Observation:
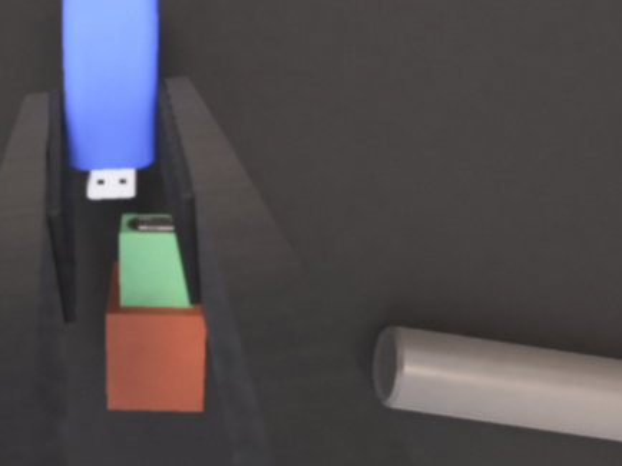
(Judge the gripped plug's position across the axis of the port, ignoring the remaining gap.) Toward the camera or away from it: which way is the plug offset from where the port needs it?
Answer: Toward
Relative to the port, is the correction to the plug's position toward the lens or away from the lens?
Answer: Away from the lens
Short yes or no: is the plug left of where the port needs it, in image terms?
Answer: Yes
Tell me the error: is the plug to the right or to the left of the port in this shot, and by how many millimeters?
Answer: To the left, 7.9 millimeters
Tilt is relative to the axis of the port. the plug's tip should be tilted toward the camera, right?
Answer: yes
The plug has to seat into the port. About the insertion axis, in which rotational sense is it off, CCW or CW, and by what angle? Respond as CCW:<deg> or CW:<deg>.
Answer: CCW:8
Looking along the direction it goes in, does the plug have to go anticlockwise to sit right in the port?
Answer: No
